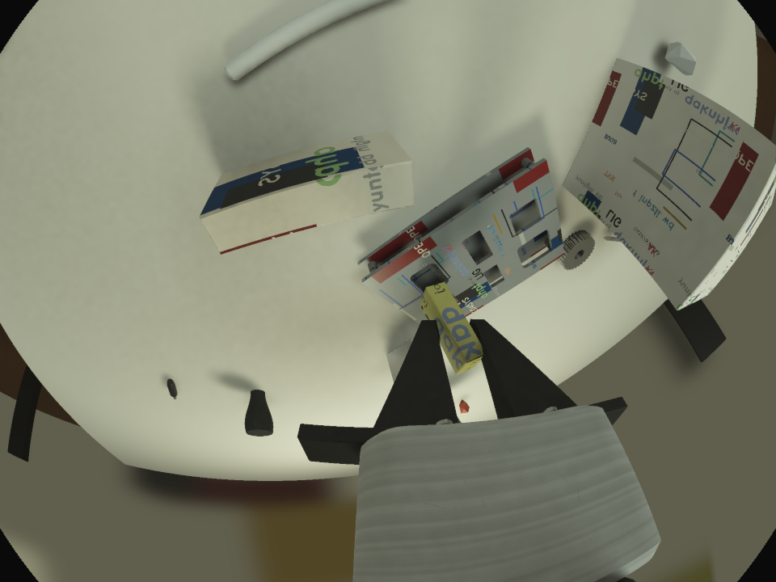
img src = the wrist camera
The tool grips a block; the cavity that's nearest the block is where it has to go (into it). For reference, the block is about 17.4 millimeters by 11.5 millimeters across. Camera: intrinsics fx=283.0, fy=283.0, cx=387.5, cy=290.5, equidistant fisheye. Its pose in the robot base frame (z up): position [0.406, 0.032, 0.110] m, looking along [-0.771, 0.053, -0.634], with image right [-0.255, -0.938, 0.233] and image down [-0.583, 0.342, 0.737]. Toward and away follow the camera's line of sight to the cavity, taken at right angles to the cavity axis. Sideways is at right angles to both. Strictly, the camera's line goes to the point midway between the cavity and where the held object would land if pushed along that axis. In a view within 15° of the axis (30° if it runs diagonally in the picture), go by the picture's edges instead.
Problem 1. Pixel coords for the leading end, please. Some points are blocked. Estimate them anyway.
[431, 293]
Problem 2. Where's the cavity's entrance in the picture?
[430, 279]
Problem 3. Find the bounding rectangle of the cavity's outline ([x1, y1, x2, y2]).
[407, 261, 450, 296]
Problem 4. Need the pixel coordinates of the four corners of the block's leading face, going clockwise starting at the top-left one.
[425, 287], [444, 281], [437, 299], [420, 304]
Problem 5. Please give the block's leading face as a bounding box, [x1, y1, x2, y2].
[420, 281, 444, 304]
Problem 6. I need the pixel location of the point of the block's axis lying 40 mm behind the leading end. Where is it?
[468, 359]
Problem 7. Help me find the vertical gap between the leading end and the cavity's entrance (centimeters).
0.77 cm
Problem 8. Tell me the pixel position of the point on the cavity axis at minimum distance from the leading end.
[434, 290]
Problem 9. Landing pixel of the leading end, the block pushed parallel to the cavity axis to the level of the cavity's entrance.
[427, 283]
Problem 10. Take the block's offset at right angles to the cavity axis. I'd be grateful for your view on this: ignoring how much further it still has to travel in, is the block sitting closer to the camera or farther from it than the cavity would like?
farther
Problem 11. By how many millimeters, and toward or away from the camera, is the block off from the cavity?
1.6 mm away from the camera.
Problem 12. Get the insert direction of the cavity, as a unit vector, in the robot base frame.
[0.00, 0.00, -1.00]
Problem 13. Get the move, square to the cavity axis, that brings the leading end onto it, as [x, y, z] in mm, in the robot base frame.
[1.9, -1.9, 0.0]
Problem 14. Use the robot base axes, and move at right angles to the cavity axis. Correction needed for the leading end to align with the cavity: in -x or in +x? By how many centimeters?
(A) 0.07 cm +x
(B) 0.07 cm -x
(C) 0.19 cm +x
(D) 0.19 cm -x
C
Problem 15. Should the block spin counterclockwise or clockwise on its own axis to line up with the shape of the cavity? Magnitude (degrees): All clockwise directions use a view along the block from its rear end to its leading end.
counterclockwise, 37°
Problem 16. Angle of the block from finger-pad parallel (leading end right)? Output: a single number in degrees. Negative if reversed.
-22
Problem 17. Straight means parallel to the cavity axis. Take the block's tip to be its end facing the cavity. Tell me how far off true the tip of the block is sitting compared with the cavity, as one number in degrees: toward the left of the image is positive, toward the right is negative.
5°
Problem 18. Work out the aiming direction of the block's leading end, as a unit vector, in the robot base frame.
[0.15, 0.11, -0.98]
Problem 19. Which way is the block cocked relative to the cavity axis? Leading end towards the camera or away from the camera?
towards
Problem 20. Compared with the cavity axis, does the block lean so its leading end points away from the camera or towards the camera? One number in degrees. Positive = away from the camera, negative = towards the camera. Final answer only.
-9
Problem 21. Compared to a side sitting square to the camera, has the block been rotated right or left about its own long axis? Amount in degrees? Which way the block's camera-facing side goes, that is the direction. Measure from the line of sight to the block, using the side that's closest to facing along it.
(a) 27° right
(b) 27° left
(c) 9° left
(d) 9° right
a
